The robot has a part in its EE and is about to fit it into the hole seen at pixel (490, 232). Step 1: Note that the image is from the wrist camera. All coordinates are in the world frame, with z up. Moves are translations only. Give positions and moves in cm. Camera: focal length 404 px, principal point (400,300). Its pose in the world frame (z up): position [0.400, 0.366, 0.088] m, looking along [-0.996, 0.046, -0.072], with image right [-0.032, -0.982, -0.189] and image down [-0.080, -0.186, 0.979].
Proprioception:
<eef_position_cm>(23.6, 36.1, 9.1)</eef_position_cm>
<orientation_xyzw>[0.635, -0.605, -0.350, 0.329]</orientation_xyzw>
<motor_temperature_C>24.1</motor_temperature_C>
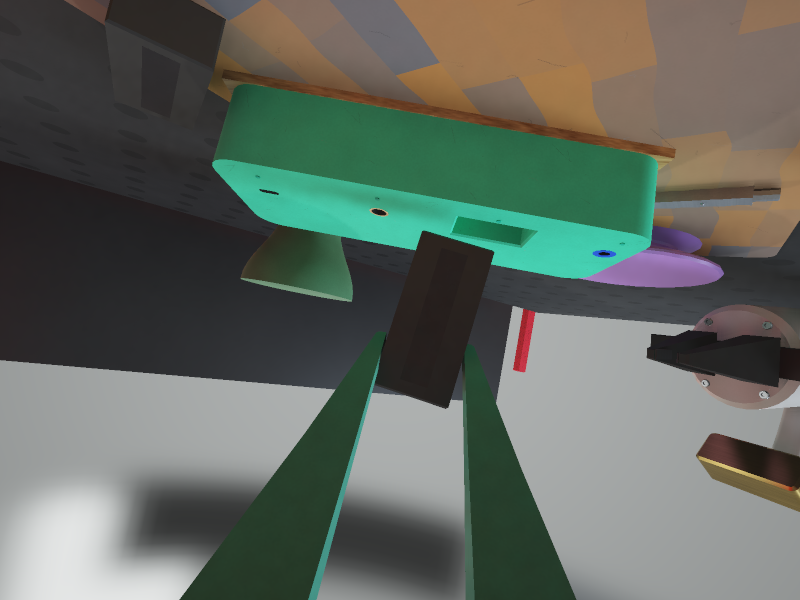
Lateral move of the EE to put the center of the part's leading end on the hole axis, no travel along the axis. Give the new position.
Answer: (22.5, 34.6, 9.2)
